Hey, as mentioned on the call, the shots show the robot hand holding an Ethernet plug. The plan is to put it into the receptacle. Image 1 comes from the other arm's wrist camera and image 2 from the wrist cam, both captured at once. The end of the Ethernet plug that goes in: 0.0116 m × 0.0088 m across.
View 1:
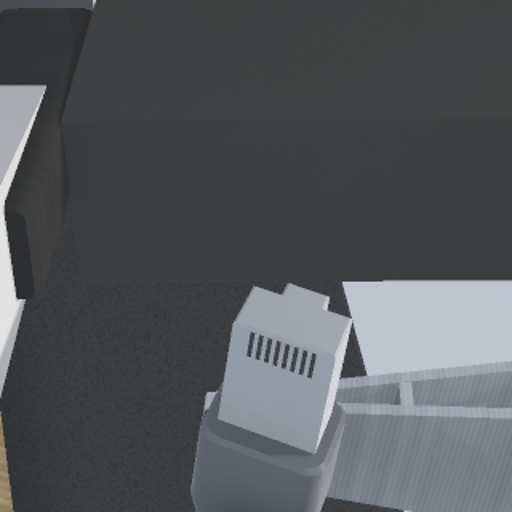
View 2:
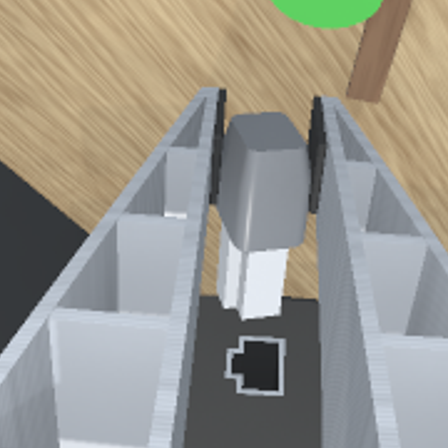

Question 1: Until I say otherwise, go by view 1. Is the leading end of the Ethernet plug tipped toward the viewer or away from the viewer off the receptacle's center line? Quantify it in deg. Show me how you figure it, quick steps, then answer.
Leading end at x=293, y=319
30 mm back along its center line: x=258, y=505
If it were straight, that would be at x=296, y=503
The difference has a component of 3.1 px toward the viewer
At about 7.04 px/mm, that's 3.1 / 7.04 = 0.4 mm
Its back end leans asin(0.4 / 30) = 1° that way, so its leading end points away from the viewer
Answer: 1° away

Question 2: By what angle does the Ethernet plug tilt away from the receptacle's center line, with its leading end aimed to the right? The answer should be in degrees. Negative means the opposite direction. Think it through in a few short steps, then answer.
Leading end at x=293, y=319
30 mm back along its center line: x=258, y=505
If it were straight, that would be at x=296, y=503
The difference has a component of 38.6 px to the left
At about 8.33 px/mm, that's 38.6 / 8.33 = 4.6 mm
Its back end leans asin(4.6 / 30) = 9° that way, so its leading end points to the right
Answer: 9

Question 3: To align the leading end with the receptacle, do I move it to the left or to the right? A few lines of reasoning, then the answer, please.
Leading end at x=293, y=319, receptacle at x=281, y=189
Gap along the axis ≈ 20.4 mm
Pushed straight in, it lands at x=291, y=169
Its miss has a component of 9.9 px to the right
Scale that way ≈ 10.13 px/mm
Offset = 9.9 / 10.13 = 1.0 mm
Answer: left

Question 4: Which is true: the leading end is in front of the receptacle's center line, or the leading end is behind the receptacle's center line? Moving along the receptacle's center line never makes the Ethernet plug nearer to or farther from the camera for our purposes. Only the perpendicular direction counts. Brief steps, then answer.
View 1: leading end at x=293, y=319, receptacle at x=281, y=189
View 2: leading end at x=250, y=296, receptacle at x=261, y=365
Let g be the gap along the axis, d the offset away from view 1's camera, and s the offset to the right in view 1
s ≈ 1.0 mm
In view 1 it looks 14.0 mm out along the axis: 0.78 g - 0.62 d = 14.0
In view 2 it looks -3.2 mm across the axis (right is positive): -1.0 d + 0.04 s = -3.2
Solving: g = 20.5 mm, d = 3.2 mm
Answer: behind

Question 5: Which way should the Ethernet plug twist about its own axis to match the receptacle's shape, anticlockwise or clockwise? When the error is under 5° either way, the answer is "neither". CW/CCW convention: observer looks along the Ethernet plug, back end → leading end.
clockwise

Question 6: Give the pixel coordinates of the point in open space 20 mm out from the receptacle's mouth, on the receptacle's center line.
x=285, y=338

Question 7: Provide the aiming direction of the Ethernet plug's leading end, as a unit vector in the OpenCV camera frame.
[0.15, -0.86, -0.49]

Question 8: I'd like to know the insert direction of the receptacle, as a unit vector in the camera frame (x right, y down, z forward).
[-0.01, -0.86, -0.51]

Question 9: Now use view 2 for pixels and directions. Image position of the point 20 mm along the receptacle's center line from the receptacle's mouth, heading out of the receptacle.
x=269, y=295

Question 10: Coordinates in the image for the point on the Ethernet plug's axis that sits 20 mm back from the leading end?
x=261, y=199

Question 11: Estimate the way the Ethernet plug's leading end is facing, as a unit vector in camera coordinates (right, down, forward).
[-0.03, 0.82, 0.57]

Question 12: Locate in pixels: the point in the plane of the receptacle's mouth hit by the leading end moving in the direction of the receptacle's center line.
x=243, y=367

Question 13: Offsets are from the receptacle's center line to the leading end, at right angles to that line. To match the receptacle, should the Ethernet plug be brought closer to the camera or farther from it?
Farther
